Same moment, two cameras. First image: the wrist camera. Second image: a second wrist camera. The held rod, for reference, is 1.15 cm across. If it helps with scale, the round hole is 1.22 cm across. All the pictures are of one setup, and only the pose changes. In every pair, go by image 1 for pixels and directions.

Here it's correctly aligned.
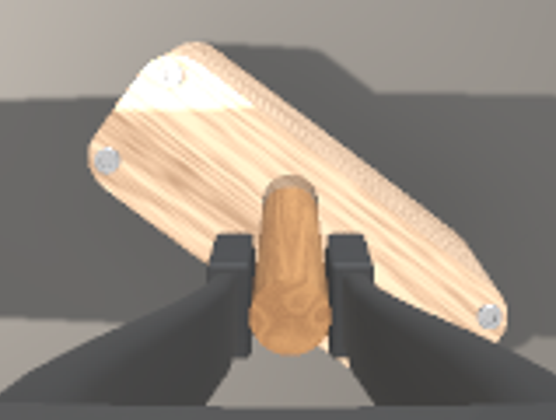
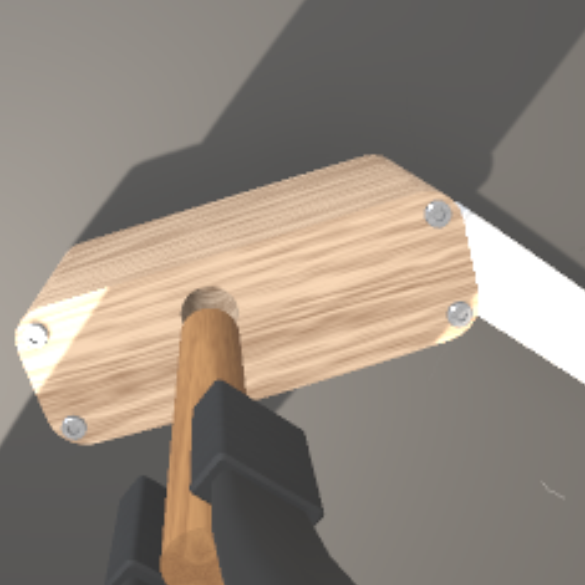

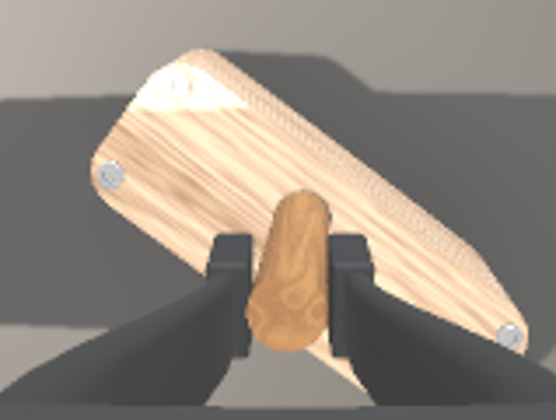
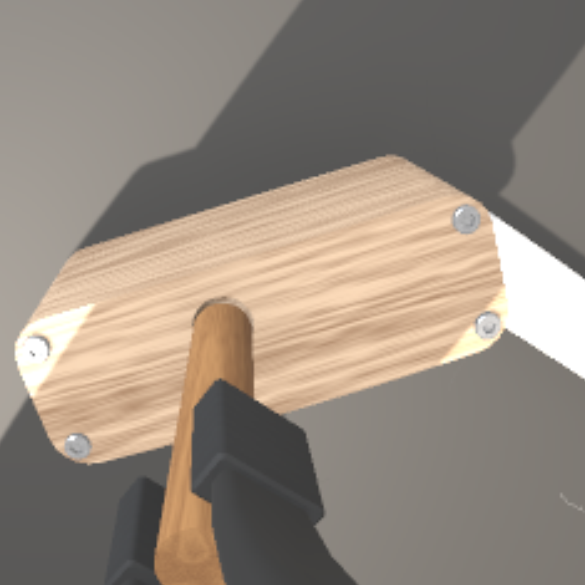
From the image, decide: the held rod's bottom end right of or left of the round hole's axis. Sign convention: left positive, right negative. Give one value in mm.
+0.3
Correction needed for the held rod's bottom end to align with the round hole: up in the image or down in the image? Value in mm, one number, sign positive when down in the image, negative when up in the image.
0.0
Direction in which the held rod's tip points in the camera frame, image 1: [0.04, -0.17, 0.99]

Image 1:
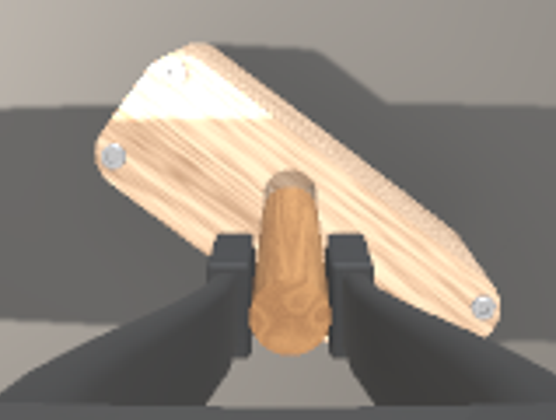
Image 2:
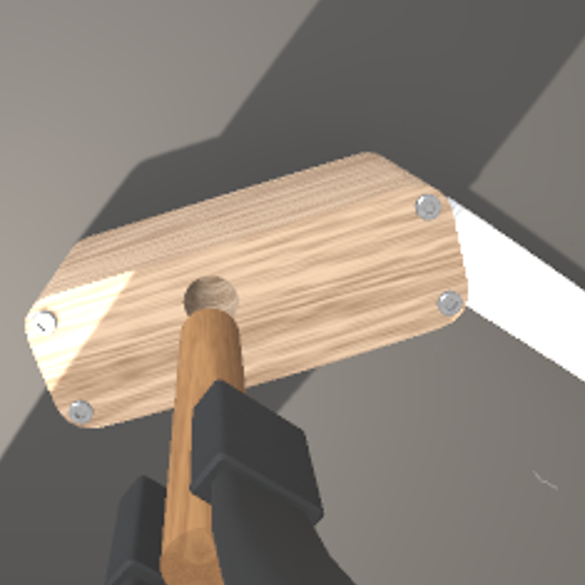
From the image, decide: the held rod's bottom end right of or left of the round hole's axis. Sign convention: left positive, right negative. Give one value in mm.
+0.1
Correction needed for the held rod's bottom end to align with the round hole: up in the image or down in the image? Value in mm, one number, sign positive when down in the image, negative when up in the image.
+0.3
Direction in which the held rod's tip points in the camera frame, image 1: [0.00, -0.20, 0.98]

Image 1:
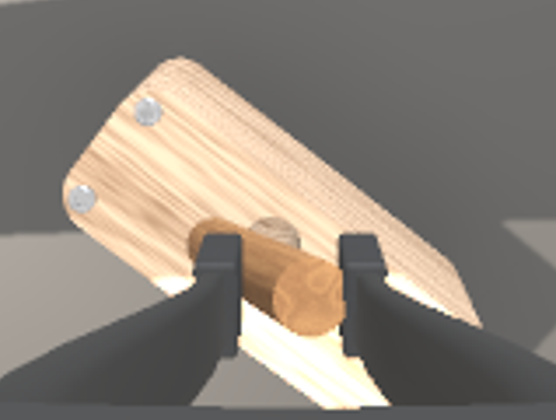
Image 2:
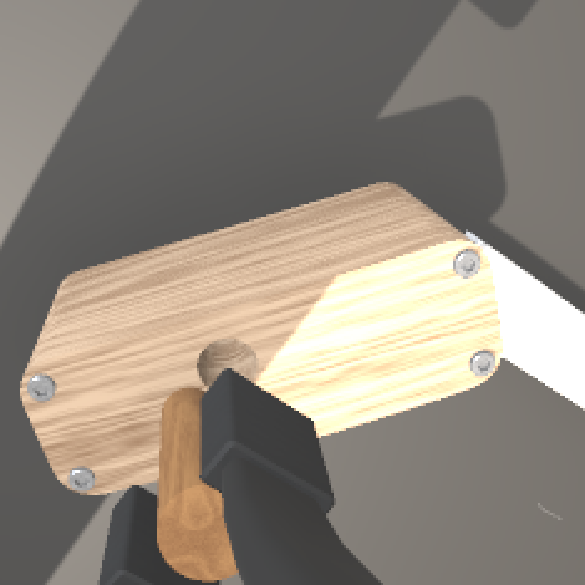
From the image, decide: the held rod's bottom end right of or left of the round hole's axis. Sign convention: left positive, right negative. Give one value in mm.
+11.8
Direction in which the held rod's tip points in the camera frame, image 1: [-0.27, -0.06, 0.96]

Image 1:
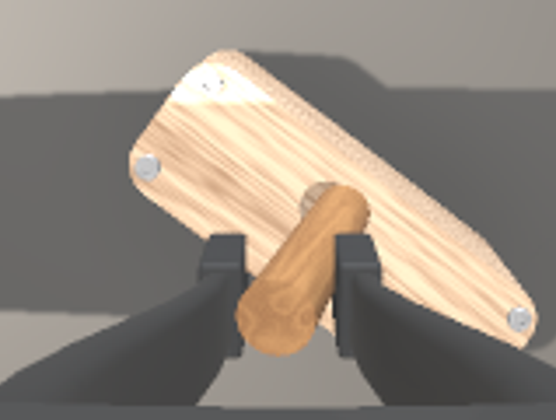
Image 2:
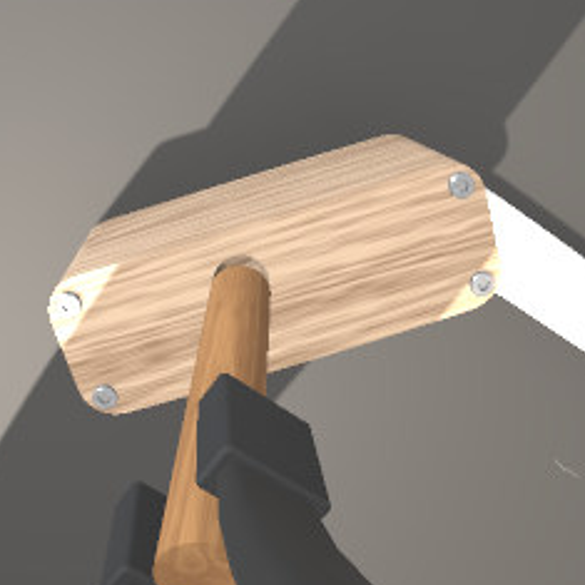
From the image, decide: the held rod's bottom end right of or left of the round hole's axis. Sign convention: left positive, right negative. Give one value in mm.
-2.6
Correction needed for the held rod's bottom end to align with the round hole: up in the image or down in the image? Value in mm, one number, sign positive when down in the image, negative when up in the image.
+3.0
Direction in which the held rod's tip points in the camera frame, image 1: [0.18, -0.20, 0.96]

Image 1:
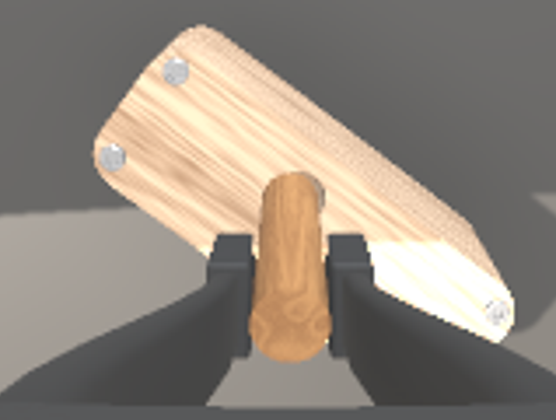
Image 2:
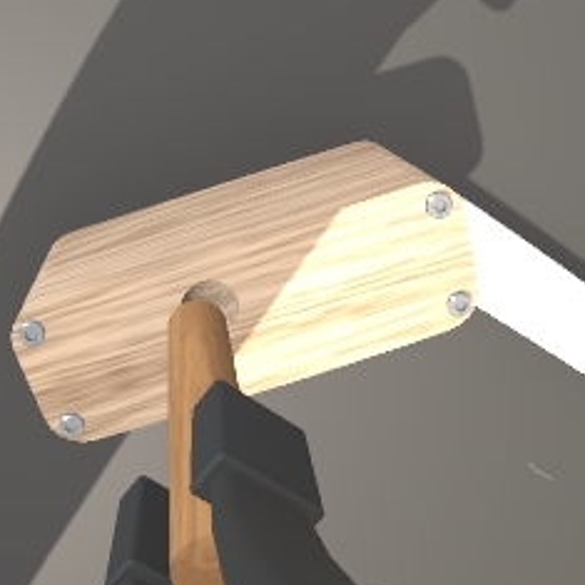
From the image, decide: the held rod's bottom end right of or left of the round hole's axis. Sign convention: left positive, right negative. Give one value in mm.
+1.6
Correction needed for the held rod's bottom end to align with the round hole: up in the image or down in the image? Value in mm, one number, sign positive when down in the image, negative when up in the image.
+2.5
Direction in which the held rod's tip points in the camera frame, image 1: [0.00, -0.26, 0.97]
